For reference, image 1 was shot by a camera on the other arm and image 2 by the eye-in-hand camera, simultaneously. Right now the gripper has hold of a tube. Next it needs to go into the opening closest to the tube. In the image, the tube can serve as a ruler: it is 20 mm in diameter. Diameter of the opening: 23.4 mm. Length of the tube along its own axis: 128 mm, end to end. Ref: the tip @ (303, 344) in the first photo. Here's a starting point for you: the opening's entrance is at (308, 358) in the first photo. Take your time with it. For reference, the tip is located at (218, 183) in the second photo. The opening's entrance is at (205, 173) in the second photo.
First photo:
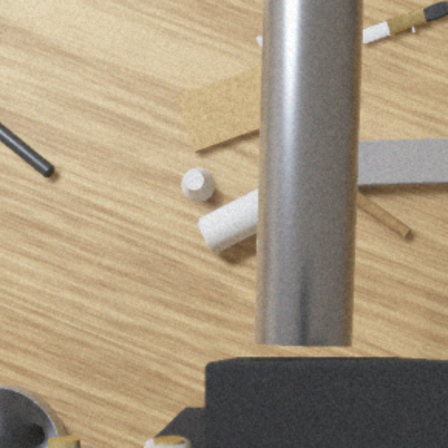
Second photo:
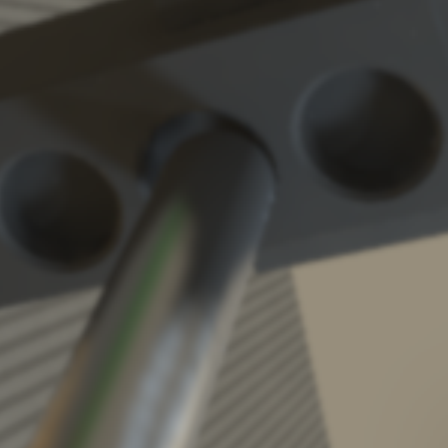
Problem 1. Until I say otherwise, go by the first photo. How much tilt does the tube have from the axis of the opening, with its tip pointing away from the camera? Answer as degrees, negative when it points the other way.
2
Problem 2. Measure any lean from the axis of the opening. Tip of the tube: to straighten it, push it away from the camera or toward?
Toward
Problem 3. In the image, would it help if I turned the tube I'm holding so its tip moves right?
Yes
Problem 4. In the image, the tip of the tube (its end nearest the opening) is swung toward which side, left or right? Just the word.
left
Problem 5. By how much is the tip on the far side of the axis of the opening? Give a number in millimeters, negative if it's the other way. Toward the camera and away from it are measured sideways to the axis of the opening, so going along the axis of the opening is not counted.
-2.7
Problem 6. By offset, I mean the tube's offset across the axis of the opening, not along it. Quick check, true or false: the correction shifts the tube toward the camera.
False
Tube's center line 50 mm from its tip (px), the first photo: (310, 94)
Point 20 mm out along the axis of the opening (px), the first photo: (308, 261)
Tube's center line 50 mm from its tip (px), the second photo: (167, 310)
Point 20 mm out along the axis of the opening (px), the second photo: (183, 222)
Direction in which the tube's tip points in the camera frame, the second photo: [0.24, -0.34, 0.91]
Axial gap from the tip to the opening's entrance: 2.8 mm
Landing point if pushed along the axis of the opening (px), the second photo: (221, 176)
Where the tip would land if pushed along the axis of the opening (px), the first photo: (303, 358)
